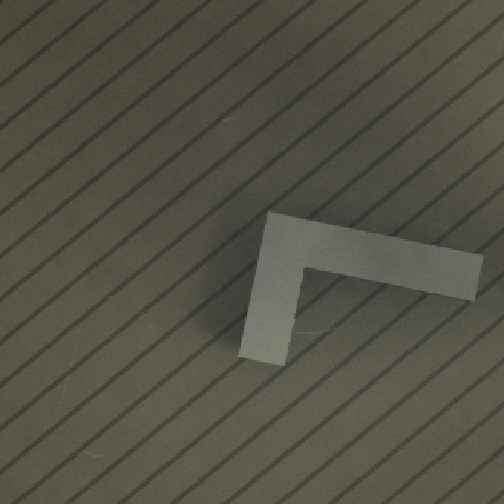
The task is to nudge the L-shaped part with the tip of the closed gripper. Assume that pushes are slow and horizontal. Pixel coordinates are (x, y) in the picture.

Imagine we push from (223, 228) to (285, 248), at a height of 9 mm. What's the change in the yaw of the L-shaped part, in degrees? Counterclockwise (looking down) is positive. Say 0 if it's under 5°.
0
